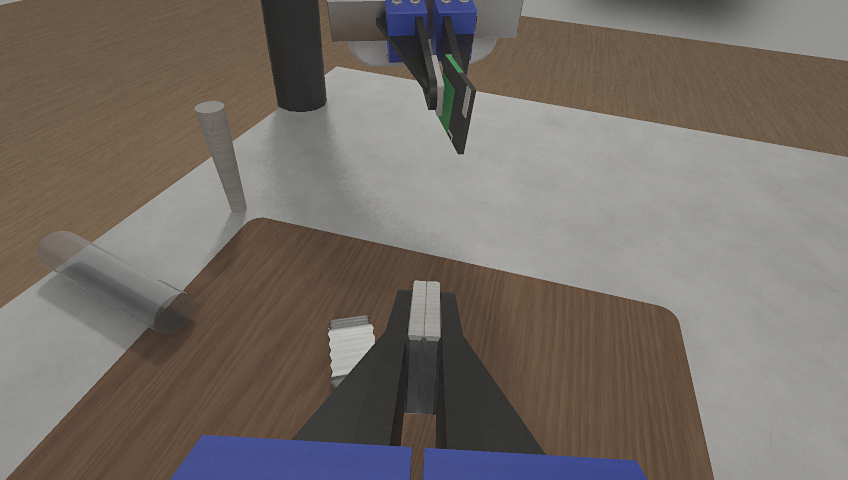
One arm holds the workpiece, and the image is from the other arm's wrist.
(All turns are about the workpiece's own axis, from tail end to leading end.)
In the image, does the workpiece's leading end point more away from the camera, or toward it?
toward
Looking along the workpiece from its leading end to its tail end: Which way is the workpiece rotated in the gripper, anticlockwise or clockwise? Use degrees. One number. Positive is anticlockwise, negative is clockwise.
-6
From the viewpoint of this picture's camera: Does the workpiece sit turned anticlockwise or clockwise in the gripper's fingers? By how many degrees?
clockwise, 6°
